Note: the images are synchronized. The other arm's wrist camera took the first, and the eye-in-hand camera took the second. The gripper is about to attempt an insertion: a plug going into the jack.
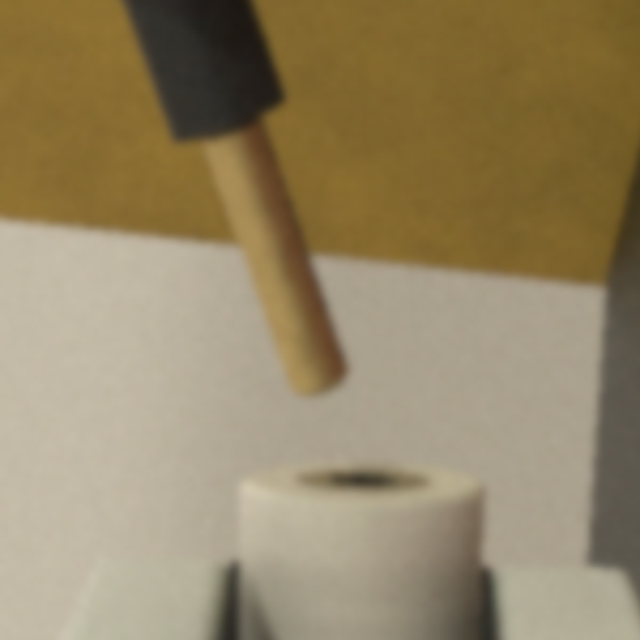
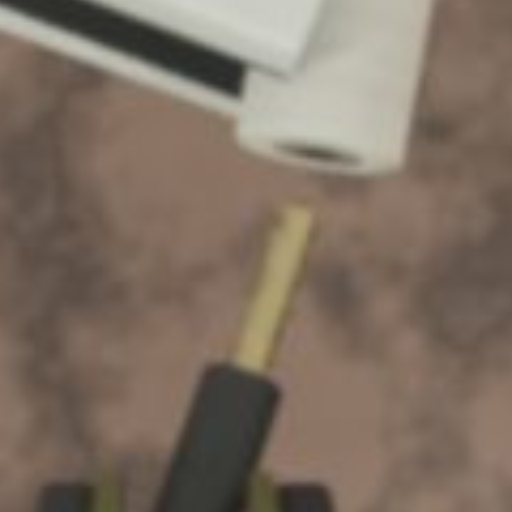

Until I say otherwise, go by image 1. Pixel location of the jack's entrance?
(363, 480)
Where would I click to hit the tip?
(322, 388)
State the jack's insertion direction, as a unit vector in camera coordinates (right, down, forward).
[-0.01, 0.96, 0.28]
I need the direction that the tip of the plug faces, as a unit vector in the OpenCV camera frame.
[0.34, 0.86, 0.38]
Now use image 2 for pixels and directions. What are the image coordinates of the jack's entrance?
(317, 154)
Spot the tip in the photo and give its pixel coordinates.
(300, 211)
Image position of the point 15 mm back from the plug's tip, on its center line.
(252, 353)
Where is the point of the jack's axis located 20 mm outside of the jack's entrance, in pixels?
(278, 360)
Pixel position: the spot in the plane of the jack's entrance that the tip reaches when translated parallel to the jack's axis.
(312, 147)
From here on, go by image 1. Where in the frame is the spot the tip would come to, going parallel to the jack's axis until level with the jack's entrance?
(320, 481)
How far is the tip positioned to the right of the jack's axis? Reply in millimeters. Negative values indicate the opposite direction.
-2.8
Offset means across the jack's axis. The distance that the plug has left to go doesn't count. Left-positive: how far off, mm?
2.8 mm
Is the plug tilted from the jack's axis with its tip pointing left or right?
right
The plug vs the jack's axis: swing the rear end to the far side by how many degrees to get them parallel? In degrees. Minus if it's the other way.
9
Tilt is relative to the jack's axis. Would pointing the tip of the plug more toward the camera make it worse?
No
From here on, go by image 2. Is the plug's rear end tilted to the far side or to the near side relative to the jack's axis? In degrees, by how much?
21 deg to the near side
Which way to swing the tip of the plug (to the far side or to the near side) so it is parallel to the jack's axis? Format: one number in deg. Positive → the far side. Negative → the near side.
-21
